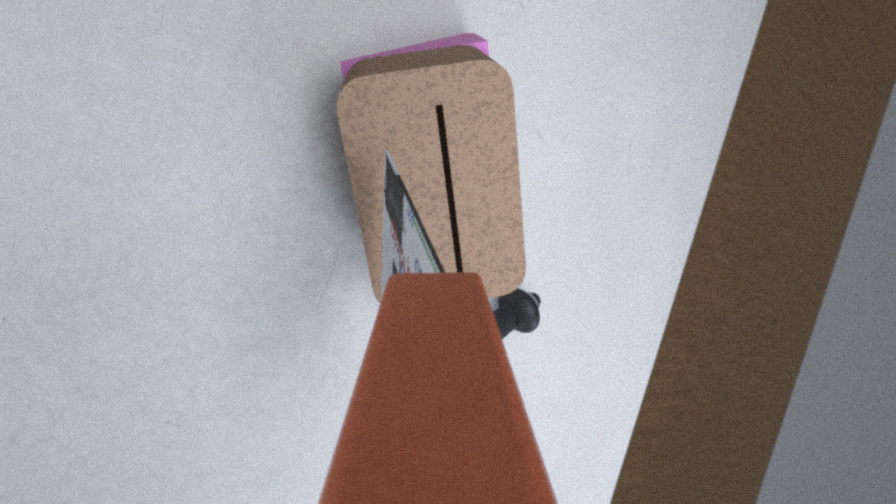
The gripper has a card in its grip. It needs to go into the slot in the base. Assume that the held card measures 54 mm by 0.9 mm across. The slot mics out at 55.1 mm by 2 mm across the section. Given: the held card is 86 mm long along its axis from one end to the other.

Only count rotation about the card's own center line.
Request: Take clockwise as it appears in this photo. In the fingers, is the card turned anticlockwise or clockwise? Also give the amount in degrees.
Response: 4° clockwise
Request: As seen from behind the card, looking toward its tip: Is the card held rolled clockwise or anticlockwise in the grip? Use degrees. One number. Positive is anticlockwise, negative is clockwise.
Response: -4
